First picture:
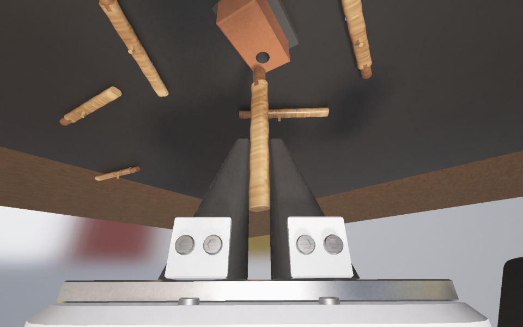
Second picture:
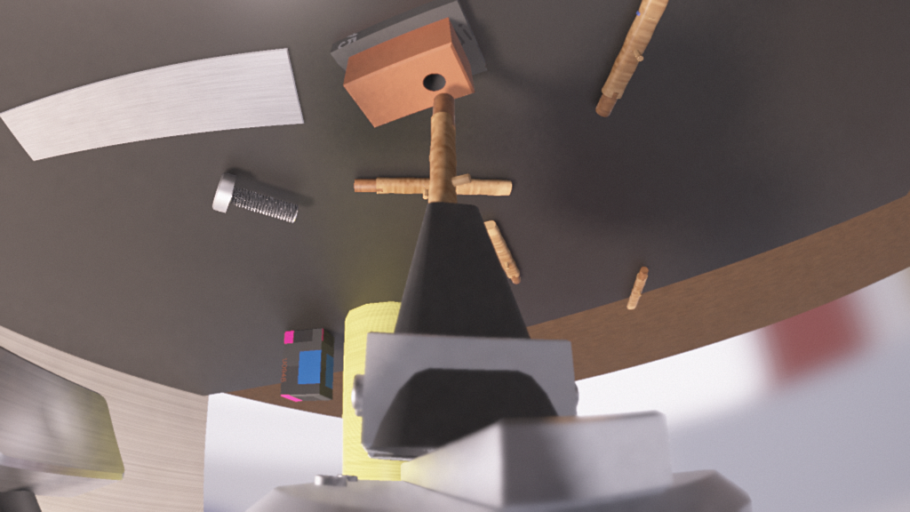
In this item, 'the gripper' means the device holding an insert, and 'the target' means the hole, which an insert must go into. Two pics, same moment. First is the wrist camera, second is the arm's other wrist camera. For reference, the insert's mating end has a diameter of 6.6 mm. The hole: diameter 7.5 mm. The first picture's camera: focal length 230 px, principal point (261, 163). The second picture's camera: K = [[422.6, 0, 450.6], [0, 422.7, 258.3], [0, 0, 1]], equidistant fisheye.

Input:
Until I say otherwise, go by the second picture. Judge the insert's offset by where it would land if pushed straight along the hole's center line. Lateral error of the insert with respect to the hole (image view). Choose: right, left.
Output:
Right
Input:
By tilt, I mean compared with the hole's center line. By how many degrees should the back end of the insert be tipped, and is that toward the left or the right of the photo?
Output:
3°, toward the right.
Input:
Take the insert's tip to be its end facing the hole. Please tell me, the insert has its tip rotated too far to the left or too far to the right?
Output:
Too far to the right.
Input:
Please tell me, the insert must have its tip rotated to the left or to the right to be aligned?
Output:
To the left.
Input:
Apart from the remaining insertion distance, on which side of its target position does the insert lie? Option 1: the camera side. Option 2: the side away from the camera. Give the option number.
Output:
2
